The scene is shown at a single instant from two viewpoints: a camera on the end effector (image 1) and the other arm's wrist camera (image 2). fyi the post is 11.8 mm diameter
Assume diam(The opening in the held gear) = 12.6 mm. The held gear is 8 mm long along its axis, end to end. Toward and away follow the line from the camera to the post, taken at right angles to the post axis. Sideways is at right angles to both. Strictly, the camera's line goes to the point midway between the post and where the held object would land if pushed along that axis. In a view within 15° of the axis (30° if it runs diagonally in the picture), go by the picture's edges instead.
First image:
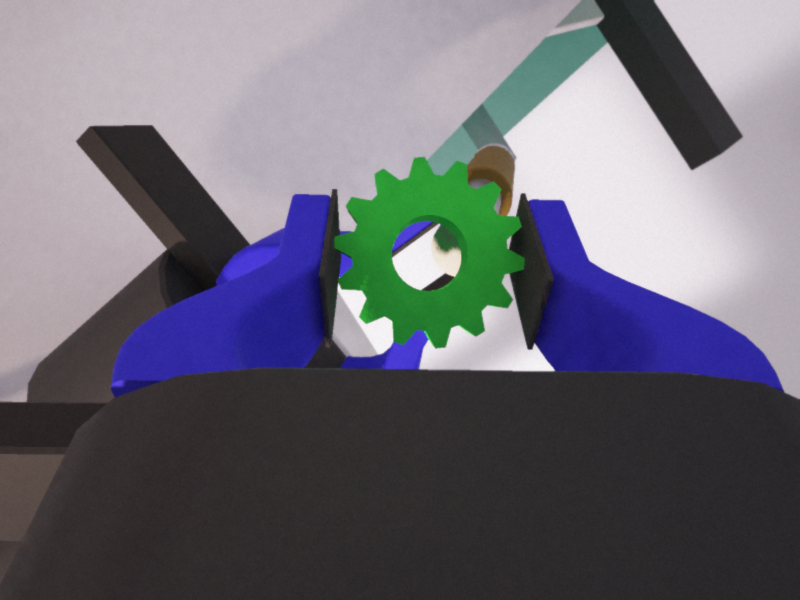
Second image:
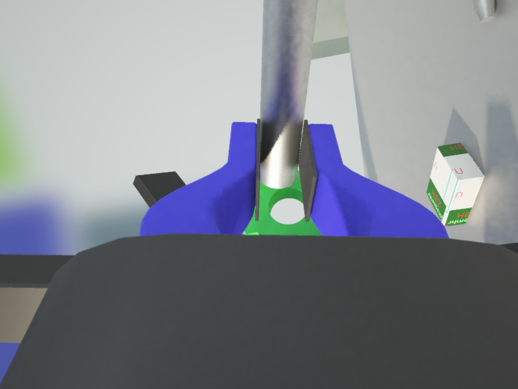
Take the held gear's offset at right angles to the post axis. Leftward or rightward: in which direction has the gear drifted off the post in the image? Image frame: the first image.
Leftward
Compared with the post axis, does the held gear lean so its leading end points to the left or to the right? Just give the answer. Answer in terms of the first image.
left
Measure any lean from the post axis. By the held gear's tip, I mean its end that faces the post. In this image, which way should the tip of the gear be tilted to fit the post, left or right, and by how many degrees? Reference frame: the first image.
Right, 4 degrees
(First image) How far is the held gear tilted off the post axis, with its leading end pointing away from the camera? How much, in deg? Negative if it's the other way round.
+24
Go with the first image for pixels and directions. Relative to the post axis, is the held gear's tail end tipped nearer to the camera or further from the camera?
nearer
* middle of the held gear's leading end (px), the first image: (426, 256)
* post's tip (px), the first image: (461, 248)
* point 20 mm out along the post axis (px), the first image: (448, 281)
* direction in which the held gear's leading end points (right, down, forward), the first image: [-0.03, -0.01, 1.00]
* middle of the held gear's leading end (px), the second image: (288, 205)
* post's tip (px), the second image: (277, 176)
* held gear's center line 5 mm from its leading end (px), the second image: (288, 211)
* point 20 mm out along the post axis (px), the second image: (274, 222)
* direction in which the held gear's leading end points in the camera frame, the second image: [-0.11, -0.44, -0.89]
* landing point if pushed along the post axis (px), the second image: (290, 184)
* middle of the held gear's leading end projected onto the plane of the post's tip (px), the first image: (433, 244)
